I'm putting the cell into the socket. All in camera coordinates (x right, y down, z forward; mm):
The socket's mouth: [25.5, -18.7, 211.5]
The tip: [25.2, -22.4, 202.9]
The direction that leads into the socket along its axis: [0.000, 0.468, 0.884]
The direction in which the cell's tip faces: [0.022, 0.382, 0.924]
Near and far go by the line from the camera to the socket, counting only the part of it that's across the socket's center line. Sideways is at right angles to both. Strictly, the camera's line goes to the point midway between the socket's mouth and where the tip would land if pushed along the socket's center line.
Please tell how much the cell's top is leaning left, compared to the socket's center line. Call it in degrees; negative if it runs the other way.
0
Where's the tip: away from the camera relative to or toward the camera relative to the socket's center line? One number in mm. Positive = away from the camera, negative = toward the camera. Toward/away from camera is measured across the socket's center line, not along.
-0.8
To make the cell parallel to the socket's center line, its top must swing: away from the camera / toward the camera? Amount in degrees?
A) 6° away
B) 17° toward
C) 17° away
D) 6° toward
A
